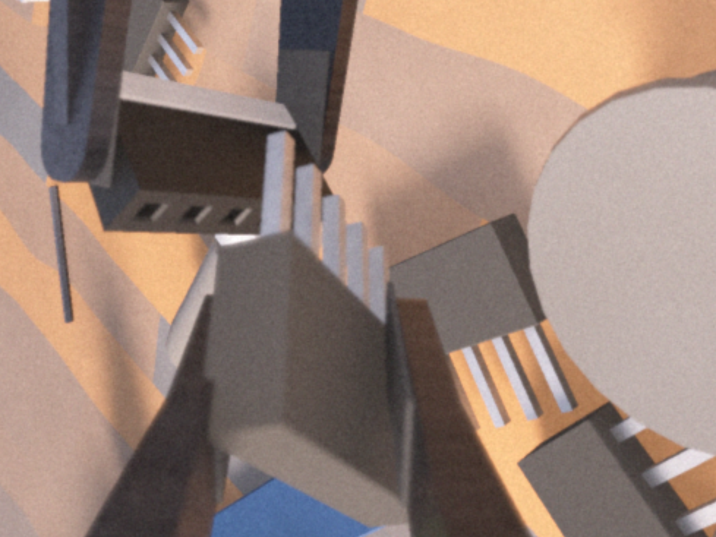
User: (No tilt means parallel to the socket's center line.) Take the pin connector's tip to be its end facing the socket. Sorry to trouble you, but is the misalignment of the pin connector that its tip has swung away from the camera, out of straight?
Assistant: Yes
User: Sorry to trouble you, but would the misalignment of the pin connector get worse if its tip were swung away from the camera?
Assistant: Yes
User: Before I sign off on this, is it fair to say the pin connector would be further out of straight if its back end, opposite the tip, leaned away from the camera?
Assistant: No
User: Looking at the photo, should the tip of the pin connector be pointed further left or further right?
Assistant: It should be pointed further left.
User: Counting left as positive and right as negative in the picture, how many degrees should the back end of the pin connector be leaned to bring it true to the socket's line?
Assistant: -25°
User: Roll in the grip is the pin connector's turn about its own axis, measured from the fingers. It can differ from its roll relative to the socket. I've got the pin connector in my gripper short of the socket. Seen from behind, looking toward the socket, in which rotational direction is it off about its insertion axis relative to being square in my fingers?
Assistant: Counter-clockwise
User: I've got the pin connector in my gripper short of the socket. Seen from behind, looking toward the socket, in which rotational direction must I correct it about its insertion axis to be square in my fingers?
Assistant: Clockwise
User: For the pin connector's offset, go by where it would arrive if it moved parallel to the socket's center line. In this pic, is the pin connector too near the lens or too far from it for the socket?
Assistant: Too near
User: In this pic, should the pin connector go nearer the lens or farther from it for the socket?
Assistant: Farther
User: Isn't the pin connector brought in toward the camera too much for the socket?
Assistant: Yes
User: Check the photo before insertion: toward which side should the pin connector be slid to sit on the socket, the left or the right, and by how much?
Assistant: The left, 14.0 mm
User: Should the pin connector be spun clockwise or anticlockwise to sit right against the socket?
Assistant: anticlockwise
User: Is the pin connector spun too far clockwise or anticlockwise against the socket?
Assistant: clockwise
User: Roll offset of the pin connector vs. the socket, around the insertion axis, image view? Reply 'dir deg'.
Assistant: cw 22
